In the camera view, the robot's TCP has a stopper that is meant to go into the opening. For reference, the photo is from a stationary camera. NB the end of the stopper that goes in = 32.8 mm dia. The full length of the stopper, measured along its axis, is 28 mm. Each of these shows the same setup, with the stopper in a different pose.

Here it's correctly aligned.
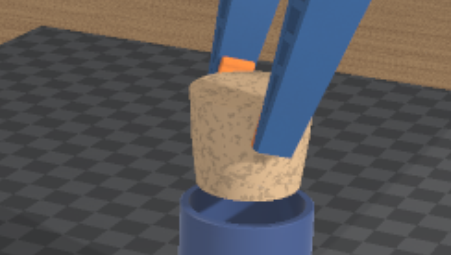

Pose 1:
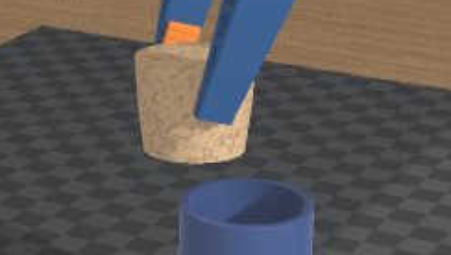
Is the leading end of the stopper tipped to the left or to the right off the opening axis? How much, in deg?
1 degree right
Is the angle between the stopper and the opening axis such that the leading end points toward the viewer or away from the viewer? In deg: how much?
3 degrees toward
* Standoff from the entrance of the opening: 12 mm

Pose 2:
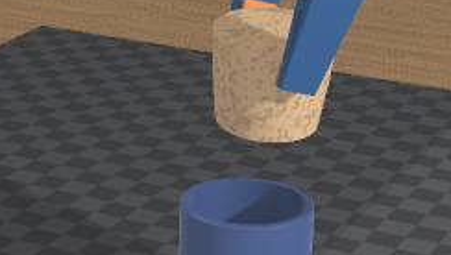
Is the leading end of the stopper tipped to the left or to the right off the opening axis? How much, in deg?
3 degrees left
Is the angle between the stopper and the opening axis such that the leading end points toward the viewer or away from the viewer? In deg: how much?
7 degrees away
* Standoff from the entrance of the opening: 21 mm

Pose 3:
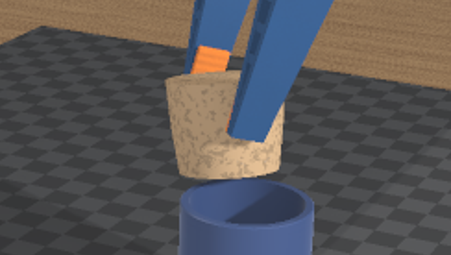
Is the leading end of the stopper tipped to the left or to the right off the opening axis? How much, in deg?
5 degrees right
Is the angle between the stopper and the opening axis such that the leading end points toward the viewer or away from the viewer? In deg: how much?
11 degrees toward
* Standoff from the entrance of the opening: 3 mm

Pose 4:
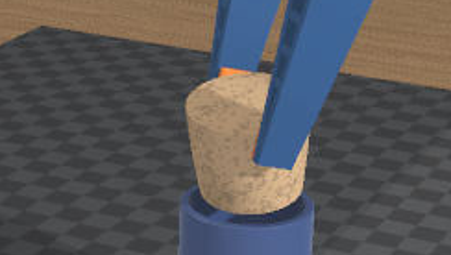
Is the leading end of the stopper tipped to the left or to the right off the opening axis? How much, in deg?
4 degrees right
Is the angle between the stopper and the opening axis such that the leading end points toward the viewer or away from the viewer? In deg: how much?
11 degrees away
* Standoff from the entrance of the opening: 4 mm

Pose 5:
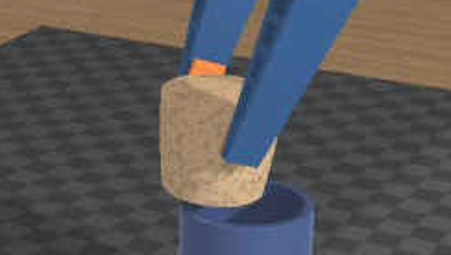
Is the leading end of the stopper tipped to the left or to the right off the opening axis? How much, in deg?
4 degrees left
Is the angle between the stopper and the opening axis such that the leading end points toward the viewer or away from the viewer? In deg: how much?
2 degrees away
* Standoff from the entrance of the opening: 4 mm
